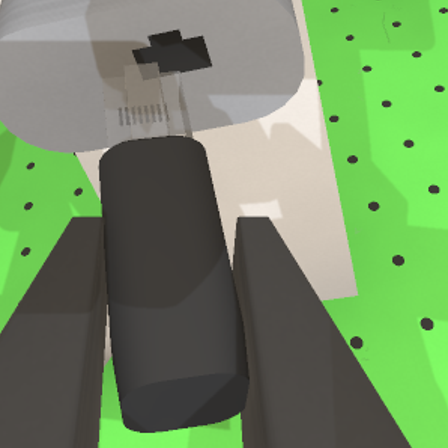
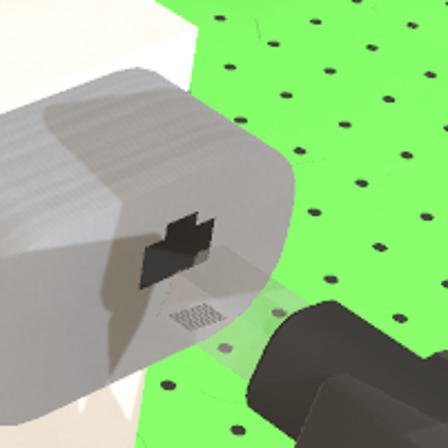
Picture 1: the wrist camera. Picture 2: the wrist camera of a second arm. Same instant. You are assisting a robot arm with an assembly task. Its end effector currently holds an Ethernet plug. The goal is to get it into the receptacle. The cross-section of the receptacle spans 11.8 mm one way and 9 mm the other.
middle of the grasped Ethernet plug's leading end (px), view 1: (141, 88)
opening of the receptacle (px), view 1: (172, 58)
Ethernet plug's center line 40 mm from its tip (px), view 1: (179, 358)
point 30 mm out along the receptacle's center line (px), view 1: (172, 216)
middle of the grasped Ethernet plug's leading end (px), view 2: (193, 285)
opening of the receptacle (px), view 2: (177, 253)
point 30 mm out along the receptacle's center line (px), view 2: (351, 382)
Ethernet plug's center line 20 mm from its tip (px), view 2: (322, 375)
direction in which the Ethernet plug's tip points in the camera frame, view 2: [-0.66, -0.55, 0.51]
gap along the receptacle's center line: 7.5 mm
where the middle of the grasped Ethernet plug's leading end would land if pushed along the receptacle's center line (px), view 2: (152, 254)
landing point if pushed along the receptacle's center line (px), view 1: (143, 56)

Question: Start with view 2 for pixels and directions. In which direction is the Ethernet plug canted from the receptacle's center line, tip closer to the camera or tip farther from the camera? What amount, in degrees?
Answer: closer, 8°

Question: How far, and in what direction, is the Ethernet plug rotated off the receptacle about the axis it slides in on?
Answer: 15 degrees clockwise

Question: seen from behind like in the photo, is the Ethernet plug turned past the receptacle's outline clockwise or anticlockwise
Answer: clockwise

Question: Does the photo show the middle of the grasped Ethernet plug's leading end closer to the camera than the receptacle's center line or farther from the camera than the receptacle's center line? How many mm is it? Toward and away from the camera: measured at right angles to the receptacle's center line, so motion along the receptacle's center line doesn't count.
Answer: closer, 4.4 mm

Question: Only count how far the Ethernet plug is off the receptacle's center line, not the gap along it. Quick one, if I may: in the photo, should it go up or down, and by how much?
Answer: Up, 1.9 mm

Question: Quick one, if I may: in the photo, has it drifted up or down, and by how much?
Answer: Down, 1.9 mm

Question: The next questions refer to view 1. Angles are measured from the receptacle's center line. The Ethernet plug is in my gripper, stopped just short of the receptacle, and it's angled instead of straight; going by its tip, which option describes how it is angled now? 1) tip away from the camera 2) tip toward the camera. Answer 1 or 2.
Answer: 2

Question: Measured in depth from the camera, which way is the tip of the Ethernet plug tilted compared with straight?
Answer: Toward the camera
